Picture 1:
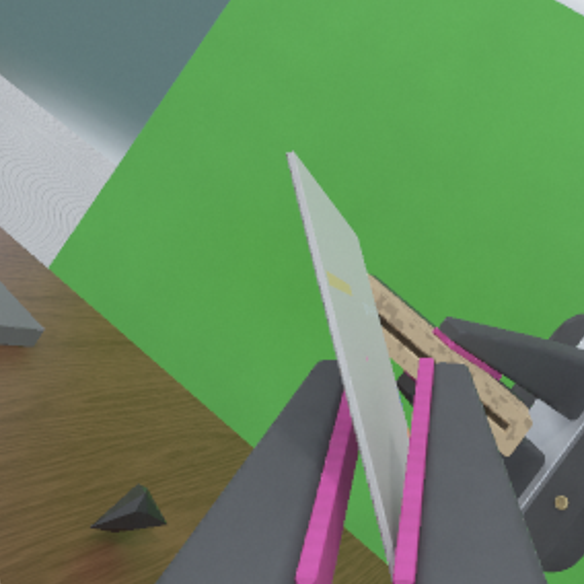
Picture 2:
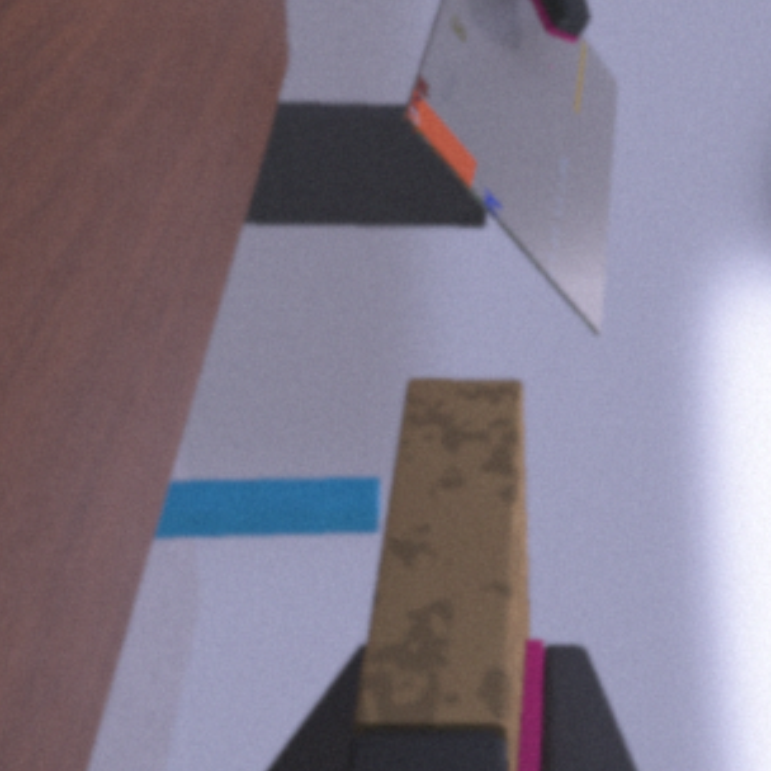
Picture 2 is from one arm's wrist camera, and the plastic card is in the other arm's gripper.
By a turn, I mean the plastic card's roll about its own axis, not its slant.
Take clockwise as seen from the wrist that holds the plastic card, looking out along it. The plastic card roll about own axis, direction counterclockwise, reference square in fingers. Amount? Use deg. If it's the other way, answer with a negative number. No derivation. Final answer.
+18
